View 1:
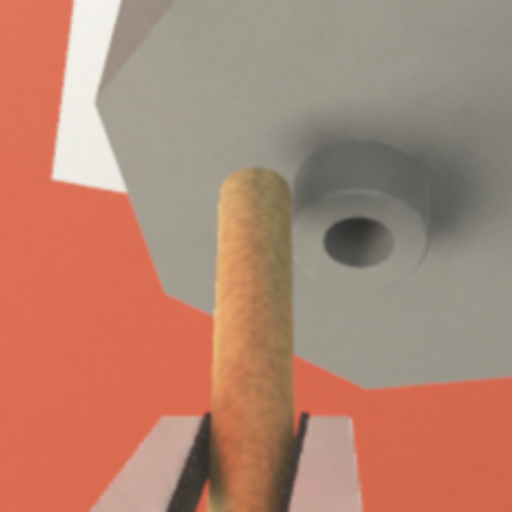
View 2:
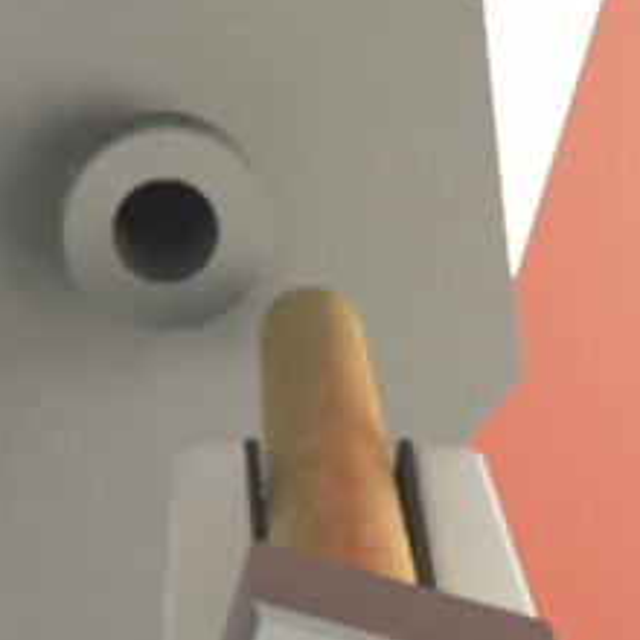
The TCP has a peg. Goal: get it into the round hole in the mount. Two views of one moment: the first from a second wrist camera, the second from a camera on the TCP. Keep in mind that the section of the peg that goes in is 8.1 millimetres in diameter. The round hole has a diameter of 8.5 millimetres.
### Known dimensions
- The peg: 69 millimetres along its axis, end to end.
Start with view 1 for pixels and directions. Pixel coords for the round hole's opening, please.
(358, 242)
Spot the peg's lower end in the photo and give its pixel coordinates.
(255, 194)
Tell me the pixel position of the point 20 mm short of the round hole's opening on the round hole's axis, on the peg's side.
(353, 374)
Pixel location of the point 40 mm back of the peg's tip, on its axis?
(252, 475)
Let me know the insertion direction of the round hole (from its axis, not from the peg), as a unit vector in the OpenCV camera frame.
[0.00, -0.68, 0.74]
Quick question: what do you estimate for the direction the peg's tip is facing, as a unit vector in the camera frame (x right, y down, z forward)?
[-0.08, -0.64, 0.76]
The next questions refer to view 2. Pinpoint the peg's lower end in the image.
(310, 335)
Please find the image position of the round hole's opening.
(165, 231)
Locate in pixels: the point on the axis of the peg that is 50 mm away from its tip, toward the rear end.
(343, 606)
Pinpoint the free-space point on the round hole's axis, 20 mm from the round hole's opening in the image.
(177, 289)
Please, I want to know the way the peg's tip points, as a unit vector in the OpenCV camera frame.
[0.08, -0.21, 0.97]
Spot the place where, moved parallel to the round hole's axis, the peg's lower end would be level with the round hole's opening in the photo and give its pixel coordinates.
(309, 333)
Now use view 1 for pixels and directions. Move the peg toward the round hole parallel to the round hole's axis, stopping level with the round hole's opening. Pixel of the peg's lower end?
(256, 191)
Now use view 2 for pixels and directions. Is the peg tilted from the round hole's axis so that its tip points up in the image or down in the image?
up
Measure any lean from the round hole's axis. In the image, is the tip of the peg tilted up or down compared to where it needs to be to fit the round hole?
up
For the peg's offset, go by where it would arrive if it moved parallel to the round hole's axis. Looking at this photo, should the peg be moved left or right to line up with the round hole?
It should be moved left.
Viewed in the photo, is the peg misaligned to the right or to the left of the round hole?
Right
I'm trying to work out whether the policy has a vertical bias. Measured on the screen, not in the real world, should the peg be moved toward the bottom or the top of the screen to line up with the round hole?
Top
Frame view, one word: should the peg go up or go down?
up
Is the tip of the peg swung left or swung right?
It's swung right.
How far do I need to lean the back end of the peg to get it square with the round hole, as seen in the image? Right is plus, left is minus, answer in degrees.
4°
